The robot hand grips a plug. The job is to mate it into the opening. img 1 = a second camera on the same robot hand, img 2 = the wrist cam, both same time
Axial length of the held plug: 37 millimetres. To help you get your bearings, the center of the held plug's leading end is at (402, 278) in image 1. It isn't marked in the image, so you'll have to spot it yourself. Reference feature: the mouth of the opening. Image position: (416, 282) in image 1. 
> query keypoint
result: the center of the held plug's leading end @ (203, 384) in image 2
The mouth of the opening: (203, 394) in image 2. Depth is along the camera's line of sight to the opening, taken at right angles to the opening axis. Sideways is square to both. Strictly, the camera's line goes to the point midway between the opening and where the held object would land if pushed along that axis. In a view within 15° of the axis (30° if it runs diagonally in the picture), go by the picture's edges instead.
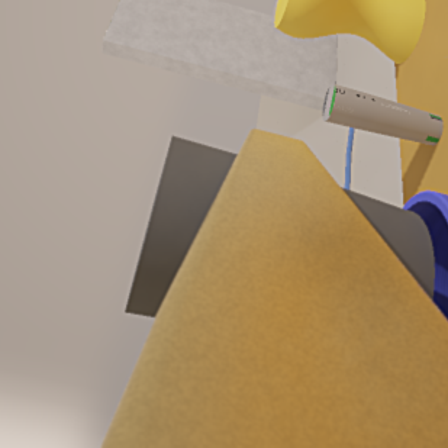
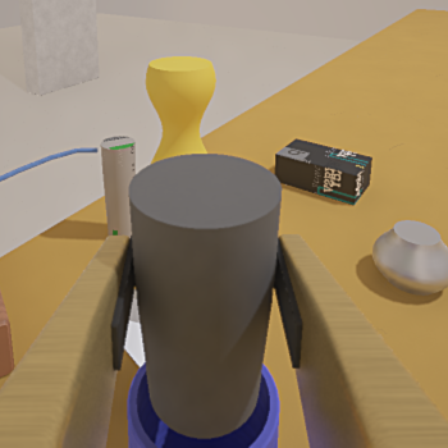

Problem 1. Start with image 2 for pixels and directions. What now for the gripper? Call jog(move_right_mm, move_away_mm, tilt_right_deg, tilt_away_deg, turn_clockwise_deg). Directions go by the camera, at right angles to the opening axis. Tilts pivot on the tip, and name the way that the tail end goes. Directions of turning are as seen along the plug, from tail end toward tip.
jog(-0.1, 0.0, 0, 0, 0)
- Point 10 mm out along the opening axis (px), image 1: (350, 266)
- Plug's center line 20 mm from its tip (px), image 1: (268, 246)
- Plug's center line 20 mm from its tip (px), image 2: (204, 282)
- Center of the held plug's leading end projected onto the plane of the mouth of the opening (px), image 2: (203, 394)
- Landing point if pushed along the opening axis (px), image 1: (416, 281)
